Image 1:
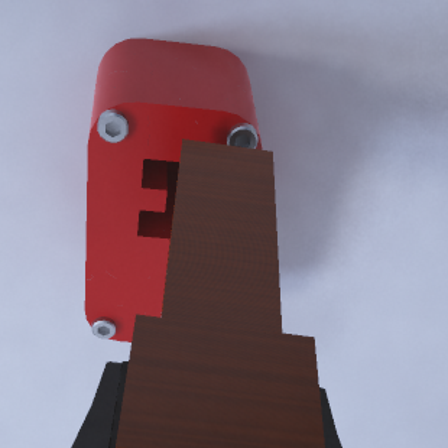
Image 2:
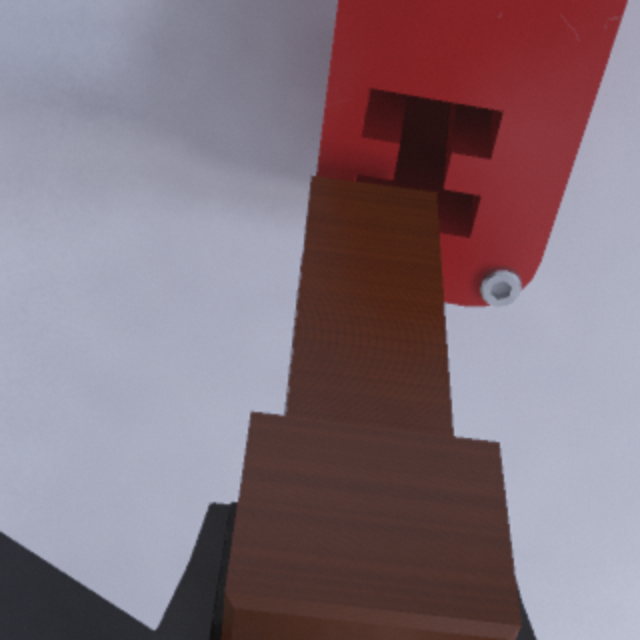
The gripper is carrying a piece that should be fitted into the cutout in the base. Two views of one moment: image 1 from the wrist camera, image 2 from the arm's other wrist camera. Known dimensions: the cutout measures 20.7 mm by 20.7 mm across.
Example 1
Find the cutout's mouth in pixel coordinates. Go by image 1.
(183, 203)

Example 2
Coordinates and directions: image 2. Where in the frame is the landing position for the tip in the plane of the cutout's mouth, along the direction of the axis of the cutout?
(368, 217)

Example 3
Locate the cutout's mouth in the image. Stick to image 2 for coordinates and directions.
(422, 166)

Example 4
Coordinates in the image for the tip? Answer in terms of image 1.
(220, 184)

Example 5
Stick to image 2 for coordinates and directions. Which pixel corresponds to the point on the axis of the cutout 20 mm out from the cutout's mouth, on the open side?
(414, 229)

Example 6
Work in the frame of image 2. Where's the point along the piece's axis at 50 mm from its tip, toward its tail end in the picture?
(358, 441)

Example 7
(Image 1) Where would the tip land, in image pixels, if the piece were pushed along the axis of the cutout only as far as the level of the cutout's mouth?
(218, 167)

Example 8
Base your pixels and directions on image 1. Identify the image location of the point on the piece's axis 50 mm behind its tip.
(214, 333)

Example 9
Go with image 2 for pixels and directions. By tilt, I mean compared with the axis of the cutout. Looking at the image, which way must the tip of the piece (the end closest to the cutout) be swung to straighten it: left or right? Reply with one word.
right

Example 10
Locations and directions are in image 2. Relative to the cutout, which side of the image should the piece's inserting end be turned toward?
Right

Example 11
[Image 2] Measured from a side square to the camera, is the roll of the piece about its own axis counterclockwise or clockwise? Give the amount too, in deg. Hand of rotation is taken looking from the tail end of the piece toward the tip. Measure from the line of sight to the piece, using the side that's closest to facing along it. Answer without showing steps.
clockwise, 8 degrees

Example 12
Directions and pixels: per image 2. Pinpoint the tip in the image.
(364, 240)

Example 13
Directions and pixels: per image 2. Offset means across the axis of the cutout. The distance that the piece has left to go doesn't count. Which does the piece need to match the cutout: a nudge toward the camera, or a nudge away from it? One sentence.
It needs a nudge toward the camera.

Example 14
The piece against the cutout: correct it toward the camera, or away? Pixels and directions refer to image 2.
toward the camera

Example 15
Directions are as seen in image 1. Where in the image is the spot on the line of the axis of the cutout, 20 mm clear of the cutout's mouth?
(185, 252)
